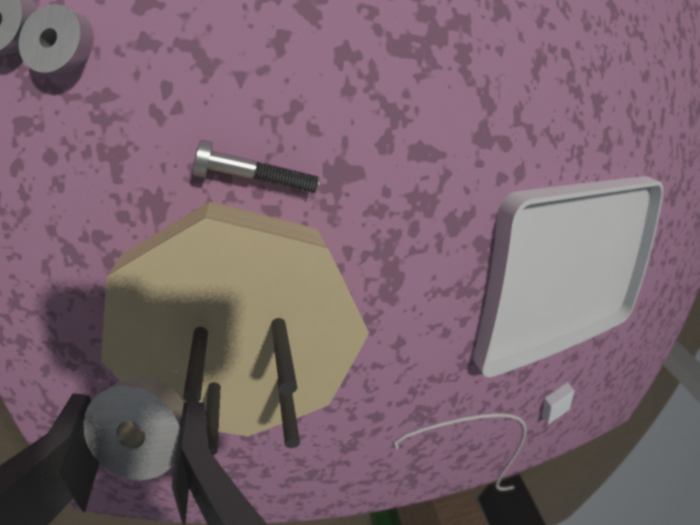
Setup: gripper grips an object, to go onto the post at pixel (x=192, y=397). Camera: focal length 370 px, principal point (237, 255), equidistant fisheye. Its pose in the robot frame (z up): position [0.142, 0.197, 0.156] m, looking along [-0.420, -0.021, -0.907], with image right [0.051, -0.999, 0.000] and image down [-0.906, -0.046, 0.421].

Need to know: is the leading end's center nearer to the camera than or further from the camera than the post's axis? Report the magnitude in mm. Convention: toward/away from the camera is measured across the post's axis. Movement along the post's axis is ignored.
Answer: Nearer, 5.5 mm
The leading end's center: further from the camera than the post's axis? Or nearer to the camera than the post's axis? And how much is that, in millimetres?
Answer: Nearer, 5.5 mm
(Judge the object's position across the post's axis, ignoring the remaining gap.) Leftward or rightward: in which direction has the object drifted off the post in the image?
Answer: Leftward
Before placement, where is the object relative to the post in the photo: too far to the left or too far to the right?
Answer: It's too far to the left.
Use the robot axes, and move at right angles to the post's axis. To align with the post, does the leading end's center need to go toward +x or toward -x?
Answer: -x
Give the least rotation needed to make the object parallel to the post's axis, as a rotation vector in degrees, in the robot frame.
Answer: [2, -32, 0]
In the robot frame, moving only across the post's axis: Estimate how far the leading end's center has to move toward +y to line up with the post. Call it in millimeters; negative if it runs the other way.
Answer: -13.2
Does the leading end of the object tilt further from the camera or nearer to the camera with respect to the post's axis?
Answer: Further
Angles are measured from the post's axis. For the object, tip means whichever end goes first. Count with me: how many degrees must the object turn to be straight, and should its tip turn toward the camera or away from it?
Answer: 32 degrees, toward the camera.
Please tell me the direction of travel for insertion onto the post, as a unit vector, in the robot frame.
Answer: [0.00, 0.00, -1.00]
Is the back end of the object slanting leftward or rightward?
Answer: It slants leftward.
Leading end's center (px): (144, 419)
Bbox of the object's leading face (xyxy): [102, 376, 188, 459]
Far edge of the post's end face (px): (190, 403)
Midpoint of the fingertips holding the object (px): (141, 423)
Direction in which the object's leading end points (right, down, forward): [0.01, 0.13, 0.99]
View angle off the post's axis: 47 degrees
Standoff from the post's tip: 18.9 mm
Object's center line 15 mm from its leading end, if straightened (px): (135, 457)
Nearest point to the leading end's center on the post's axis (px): (186, 438)
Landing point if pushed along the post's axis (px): (154, 379)
